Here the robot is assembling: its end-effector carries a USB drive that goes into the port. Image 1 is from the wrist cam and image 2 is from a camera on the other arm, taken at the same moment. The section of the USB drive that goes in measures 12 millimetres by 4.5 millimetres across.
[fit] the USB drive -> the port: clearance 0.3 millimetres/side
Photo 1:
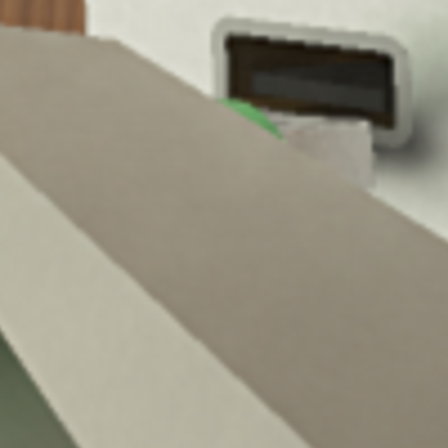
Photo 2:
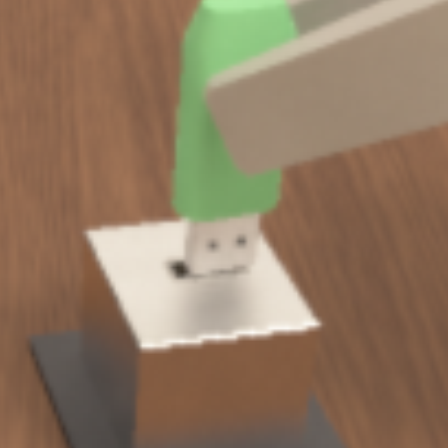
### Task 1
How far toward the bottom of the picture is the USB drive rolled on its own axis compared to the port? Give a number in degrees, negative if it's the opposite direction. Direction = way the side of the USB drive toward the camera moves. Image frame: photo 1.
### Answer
-5
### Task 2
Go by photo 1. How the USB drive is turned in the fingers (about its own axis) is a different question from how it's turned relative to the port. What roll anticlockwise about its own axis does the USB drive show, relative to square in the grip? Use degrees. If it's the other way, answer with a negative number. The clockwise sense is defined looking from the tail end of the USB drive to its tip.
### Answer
+22
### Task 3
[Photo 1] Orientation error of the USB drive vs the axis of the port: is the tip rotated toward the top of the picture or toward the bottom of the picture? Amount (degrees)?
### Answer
0 degrees
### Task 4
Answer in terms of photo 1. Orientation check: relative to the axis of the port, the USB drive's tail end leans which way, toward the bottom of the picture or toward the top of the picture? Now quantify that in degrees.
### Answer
0 degrees
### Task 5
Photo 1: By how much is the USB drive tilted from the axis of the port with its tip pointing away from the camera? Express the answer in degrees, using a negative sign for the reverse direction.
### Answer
0
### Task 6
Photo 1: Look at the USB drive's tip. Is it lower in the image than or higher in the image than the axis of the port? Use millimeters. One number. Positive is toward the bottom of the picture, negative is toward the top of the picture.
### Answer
+4.4
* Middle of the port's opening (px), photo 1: [308, 79]
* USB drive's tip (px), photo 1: [292, 149]
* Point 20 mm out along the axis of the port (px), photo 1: [106, 103]
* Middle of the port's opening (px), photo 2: [206, 266]
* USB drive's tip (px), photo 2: [219, 264]
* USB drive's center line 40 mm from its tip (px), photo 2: [238, 54]
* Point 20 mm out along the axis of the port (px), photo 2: [214, 168]
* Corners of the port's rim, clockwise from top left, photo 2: [168, 263], [235, 255], [244, 270], [176, 278]
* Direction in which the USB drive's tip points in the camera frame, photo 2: [-0.03, 0.77, 0.64]
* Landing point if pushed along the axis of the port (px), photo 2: [218, 279]
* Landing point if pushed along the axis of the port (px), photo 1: [322, 145]
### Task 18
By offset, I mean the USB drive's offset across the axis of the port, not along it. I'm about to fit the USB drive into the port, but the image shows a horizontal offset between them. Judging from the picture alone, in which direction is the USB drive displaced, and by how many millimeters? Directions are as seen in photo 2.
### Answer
Right, 2.3 mm.
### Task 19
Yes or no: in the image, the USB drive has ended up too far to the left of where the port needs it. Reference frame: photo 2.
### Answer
No
